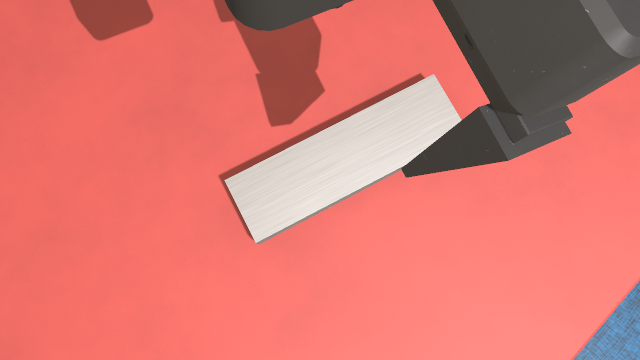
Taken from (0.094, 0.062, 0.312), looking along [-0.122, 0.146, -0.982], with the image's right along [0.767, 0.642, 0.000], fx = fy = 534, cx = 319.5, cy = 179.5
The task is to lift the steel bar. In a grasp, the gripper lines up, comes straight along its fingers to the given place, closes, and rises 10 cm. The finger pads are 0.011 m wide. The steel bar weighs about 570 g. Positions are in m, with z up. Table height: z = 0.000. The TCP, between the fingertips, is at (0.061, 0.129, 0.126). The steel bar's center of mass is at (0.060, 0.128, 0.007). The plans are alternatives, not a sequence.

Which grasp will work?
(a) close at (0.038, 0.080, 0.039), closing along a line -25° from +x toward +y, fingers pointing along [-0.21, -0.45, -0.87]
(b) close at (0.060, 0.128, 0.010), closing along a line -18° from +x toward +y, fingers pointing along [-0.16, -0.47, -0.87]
(b)

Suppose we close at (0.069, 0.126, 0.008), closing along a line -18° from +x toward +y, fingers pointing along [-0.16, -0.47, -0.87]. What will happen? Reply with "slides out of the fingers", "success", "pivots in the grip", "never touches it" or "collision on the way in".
success

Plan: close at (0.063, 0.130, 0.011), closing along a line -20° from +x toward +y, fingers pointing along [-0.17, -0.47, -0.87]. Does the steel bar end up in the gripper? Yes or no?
Yes
